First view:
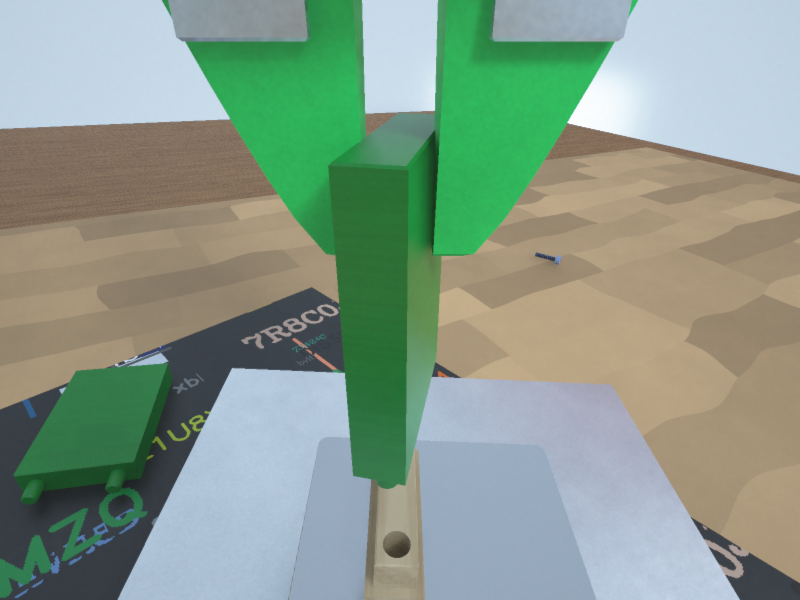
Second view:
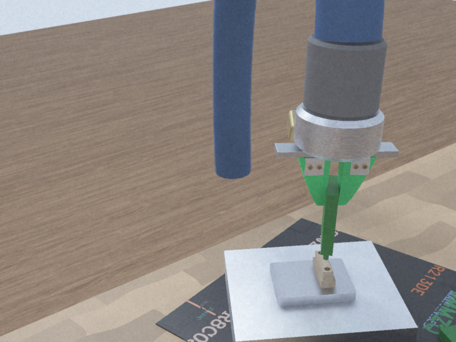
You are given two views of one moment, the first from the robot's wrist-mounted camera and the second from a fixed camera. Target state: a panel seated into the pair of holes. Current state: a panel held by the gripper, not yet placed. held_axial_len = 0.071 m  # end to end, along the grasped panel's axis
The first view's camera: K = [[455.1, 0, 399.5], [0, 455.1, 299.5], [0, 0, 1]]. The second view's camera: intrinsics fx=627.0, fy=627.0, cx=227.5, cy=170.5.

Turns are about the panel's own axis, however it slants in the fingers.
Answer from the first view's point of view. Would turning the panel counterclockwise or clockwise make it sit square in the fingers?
Counterclockwise

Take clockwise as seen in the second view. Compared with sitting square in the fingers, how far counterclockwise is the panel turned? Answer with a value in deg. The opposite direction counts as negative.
-12
